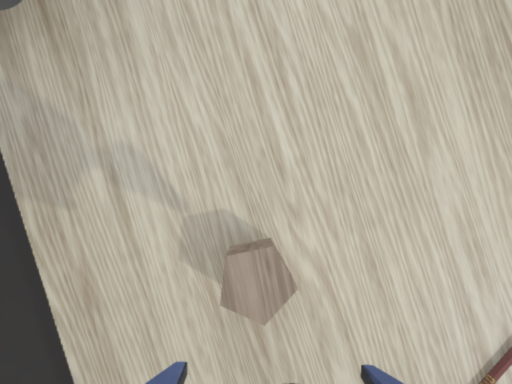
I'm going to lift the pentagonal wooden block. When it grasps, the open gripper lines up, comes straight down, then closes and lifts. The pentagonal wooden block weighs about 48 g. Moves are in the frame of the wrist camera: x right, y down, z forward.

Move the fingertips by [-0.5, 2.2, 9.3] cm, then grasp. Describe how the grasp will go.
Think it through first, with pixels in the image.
Open fingertips: [206, 329] and [312, 331]
Their height above the table: 2.5 cm
Way in: clear.
Between the pads: nothing. They close 0.8 cm to the side of it.
Answer: The fingers miss it, and close on air.

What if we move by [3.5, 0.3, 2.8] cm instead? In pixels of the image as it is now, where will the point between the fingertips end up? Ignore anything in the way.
[336, 347]

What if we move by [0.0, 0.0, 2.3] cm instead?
[271, 345]
